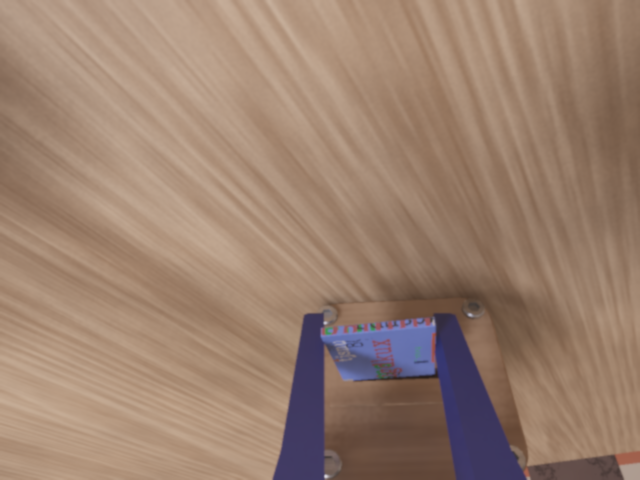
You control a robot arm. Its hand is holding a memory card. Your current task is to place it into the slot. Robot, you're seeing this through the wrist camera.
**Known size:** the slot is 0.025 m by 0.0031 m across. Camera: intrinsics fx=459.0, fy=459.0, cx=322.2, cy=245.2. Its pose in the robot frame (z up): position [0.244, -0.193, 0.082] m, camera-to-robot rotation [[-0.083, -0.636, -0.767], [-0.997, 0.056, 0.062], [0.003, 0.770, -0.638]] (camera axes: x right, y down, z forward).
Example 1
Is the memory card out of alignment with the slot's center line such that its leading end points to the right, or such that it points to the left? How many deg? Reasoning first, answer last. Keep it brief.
Leading end at [388, 373]
30 mm back along its center line: [377, 330]
If it were straight, that would be at [391, 315]
The difference has a component of 12.6 px to the left
At about 4.69 px/mm, that's 12.6 / 4.69 = 2.7 mm
Its back end leans asin(2.7 / 30) = 5° that way, so its leading end points to the right
Final answer: right, 5°
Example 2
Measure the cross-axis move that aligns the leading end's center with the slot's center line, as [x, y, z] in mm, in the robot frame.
[0.0, -2.9, -3.5]
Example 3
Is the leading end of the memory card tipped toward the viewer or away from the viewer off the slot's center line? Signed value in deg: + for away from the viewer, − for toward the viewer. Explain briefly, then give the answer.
Leading end at [388, 373]
30 mm back along its center line: [377, 330]
If it were straight, that would be at [391, 315]
The difference has a component of 15.4 px toward the viewer
At about 4.07 px/mm, that's 15.4 / 4.07 = 3.8 mm
Its back end leans asin(3.8 / 30) = 7° that way, so its leading end points away from the viewer
Final answer: +7
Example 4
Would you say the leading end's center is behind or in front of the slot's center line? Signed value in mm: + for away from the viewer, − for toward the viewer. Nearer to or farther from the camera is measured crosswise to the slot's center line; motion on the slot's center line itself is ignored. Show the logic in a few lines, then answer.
Leading end at [388, 373], slot at [396, 374]
Gap along the axis ≈ 8.8 mm
Pushed straight in, it lands at [387, 387]
Its miss has a component of 13.4 px toward the viewer
Scale that way ≈ 3.35 px/mm
Offset = 13.4 / 3.35 = 4.0 mm
Final answer: -4.0
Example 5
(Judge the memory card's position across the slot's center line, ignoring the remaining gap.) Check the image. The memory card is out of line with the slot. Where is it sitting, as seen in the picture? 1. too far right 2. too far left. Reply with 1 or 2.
2
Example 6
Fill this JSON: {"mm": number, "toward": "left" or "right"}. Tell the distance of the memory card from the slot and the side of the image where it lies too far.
{"mm": 2.3, "toward": "left"}
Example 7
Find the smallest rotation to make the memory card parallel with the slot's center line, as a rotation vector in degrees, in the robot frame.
[0, 6, -6]
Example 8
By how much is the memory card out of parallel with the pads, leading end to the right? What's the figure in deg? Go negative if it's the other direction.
+11
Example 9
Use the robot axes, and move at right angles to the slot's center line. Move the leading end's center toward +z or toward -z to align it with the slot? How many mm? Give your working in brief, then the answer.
Move to the right ≈ 2.3 mm, along [0.00, -0.99, 0.17]
Move away from the viewer ≈ 4.0 mm, along [0.00, -0.17, -0.99]
z: 2.3 × 0.17 + 4.0 × -0.99 = -3.6 mm
Final answer: -z, 3.6 mm
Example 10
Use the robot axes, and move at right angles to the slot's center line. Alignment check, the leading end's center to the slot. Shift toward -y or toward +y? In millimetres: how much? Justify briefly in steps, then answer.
Move to the right ≈ 2.3 mm, along [0.00, -0.99, 0.17]
Move away from the viewer ≈ 4.0 mm, along [0.00, -0.17, -0.99]
y: 2.3 × -0.99 + 4.0 × -0.17 = -3.0 mm
Final answer: -y, 3.0 mm
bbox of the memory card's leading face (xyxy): [343, 366, 434, 381]
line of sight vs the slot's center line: 24°
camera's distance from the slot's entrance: 13.8 cm
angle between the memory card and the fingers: 79°
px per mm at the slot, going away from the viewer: 3.3
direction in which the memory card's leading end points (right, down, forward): [0.19, 0.54, 0.82]
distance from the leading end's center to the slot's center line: 4.6 mm
